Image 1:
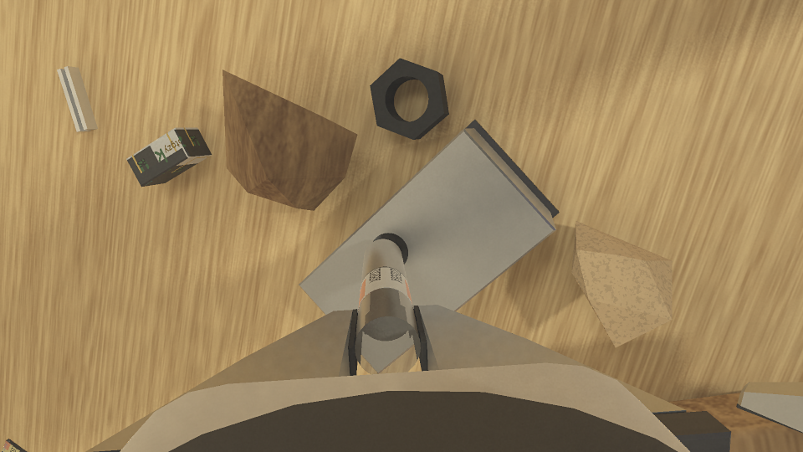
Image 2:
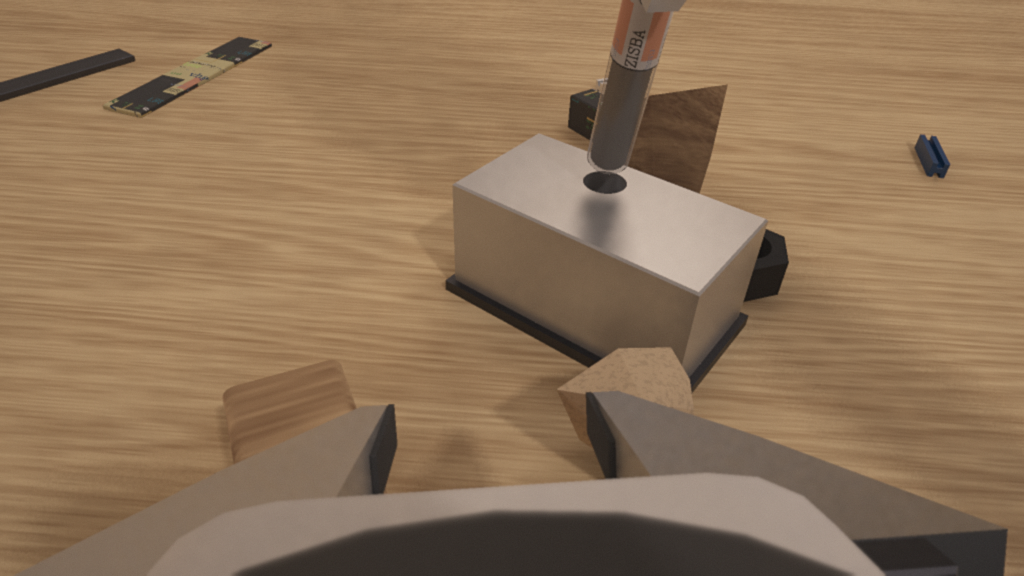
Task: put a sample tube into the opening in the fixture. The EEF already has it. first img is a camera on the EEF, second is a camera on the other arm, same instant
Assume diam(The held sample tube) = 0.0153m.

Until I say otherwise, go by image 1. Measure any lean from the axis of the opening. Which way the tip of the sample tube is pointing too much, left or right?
It points too much to the left.
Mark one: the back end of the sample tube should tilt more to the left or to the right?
left
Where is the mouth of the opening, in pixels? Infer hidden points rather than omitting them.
(389, 252)
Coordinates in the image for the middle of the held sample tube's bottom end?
(382, 257)
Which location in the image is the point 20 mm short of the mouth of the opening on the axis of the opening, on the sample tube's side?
(376, 264)
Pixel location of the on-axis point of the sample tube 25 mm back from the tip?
(383, 273)
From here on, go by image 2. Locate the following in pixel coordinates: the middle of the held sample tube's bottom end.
(607, 160)
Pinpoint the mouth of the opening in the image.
(604, 182)
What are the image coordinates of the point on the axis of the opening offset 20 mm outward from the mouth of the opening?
(611, 132)
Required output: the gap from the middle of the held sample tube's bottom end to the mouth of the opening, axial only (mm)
8.8 mm
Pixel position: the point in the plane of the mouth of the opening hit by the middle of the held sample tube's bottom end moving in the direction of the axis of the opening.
(604, 181)
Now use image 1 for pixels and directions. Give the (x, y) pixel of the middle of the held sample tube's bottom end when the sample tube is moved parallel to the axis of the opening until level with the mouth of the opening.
(388, 252)
